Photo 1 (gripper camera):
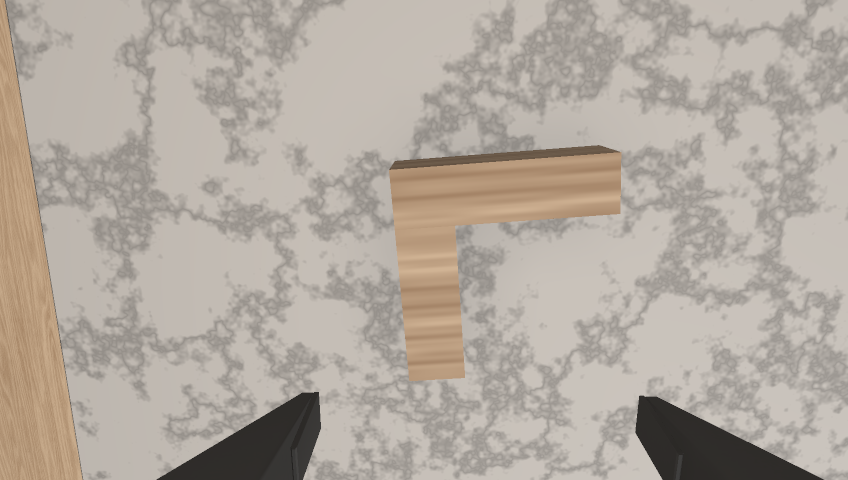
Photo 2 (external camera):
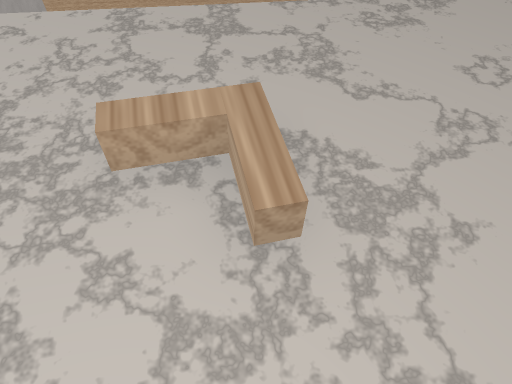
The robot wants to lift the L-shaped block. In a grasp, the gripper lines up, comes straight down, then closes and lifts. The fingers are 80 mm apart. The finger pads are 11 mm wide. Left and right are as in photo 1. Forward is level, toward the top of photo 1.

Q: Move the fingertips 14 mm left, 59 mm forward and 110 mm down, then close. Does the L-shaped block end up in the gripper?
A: No

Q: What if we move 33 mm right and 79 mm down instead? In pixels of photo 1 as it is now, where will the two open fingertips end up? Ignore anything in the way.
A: (446, 298) and (652, 300)

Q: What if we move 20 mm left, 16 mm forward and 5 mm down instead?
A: (242, 342) and (555, 345)

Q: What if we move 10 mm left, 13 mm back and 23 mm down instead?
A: (305, 404) and (571, 407)

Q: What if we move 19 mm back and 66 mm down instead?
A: (359, 357) and (570, 359)

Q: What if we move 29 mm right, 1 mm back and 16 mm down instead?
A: (433, 380) and (719, 384)

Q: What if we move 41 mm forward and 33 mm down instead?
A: (337, 224) and (611, 225)

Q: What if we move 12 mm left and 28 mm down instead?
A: (302, 357) and (565, 359)
